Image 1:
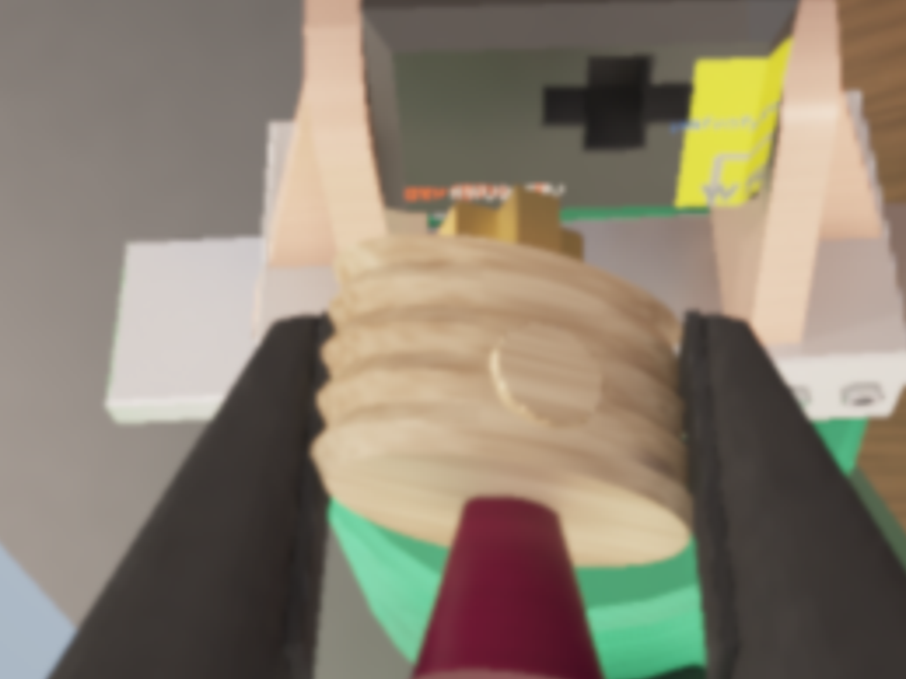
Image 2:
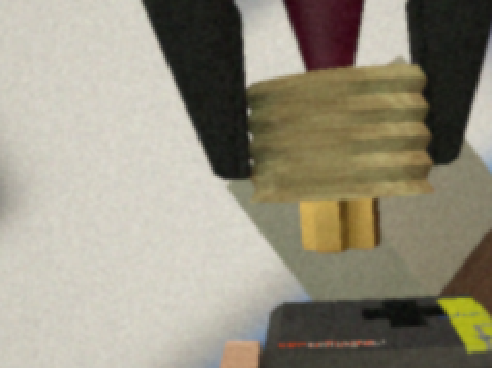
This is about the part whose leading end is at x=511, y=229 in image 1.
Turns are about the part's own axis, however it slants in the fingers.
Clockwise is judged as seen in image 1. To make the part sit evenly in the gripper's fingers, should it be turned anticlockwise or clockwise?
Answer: anticlockwise

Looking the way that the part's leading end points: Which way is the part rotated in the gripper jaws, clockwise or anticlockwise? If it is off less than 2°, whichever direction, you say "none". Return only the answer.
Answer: clockwise

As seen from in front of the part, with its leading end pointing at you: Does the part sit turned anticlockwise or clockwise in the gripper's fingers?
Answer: anticlockwise
